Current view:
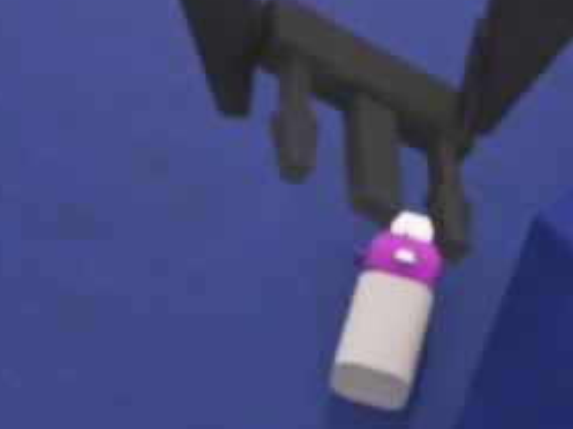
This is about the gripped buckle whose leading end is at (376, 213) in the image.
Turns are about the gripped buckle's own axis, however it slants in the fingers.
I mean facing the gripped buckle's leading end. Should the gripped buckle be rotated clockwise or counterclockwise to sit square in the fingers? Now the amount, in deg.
Counterclockwise, 28°
